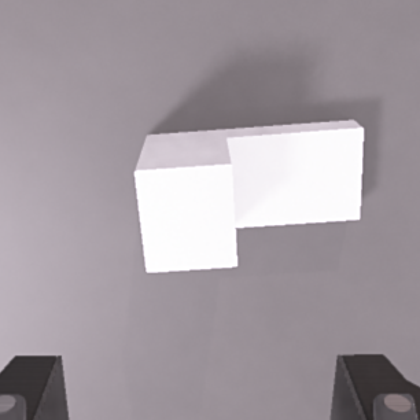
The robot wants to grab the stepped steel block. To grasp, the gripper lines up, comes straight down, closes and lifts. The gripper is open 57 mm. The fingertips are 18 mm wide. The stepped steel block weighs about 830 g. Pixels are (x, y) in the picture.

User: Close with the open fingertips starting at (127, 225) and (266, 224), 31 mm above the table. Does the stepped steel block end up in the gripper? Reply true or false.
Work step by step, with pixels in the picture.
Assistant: Way in: clear.
The fingers overlap it by 22 mm from their tips.
Width at the pads: 34 mm
Once gripped, the pads press on it head-on.
Weight: about 830 g
Center of mass: (223, 188), 18 mm horizontally from the middle of where it's gripped
The pads can hold that.
Answer: true
